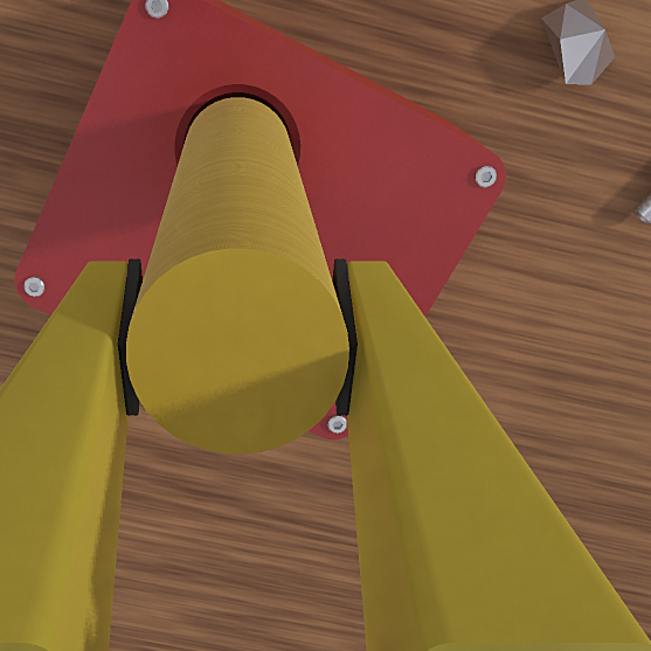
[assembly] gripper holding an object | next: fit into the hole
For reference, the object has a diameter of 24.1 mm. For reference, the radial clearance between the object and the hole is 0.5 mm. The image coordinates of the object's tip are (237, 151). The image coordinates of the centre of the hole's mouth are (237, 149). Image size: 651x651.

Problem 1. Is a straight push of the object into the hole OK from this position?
Yes. It's lined up and straight, so guide it straight in.
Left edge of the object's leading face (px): (184, 151)
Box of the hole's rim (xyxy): [183, 93, 291, 202]
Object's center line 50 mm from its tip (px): (237, 202)
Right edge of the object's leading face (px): (290, 151)
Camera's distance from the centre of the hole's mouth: 21.8 cm
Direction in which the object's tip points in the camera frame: [0.00, -0.37, 0.93]

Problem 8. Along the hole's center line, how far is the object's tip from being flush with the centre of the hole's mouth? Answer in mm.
Hard to tell from nearly end-on: about 0 to 15 mm. A side view would help.
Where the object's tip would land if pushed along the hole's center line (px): (237, 149)
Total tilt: 0 degrees
